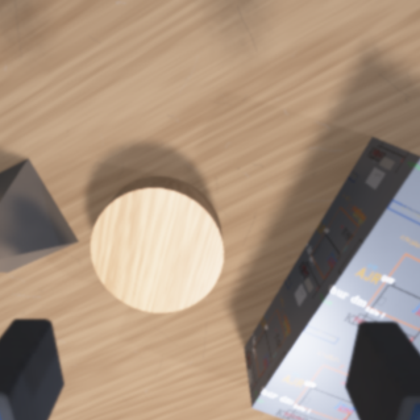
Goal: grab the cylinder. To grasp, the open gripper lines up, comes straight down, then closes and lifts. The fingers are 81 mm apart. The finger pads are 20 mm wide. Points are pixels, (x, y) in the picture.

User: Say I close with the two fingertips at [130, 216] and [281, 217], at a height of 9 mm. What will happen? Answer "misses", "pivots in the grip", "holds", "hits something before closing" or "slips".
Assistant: hits something before closing
